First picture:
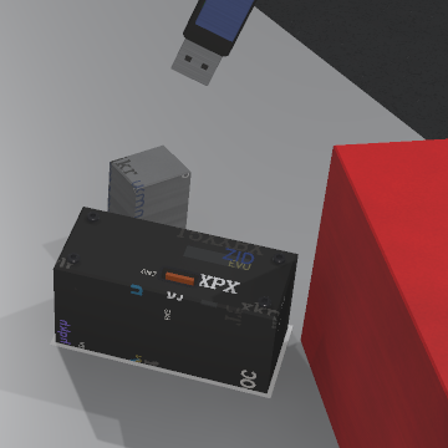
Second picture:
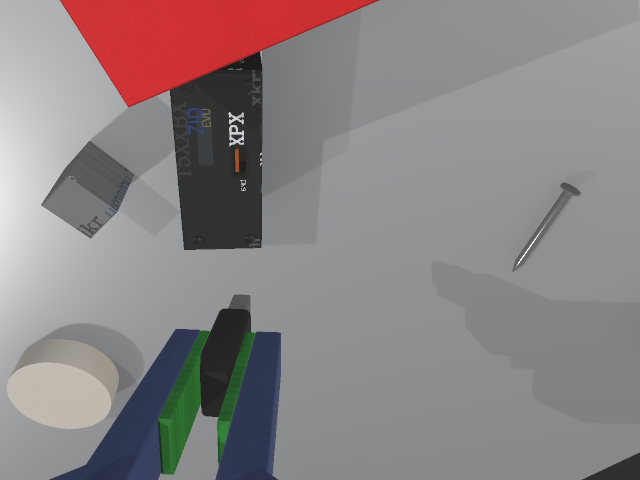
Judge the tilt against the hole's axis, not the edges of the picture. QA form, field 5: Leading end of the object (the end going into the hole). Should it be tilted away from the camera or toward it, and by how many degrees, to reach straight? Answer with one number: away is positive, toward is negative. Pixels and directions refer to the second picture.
-19°

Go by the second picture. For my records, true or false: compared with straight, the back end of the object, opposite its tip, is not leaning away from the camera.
True

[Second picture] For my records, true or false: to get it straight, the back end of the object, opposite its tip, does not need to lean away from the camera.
False

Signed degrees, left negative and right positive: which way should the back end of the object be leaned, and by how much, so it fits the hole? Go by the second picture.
+9°

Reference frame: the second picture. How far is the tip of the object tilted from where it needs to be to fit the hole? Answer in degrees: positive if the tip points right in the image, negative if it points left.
+9°

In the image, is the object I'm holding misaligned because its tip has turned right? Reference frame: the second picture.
Yes

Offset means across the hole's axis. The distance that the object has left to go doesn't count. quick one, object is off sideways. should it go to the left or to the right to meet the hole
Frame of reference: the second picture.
to the right

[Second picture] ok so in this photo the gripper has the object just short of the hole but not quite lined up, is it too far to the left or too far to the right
too far to the left
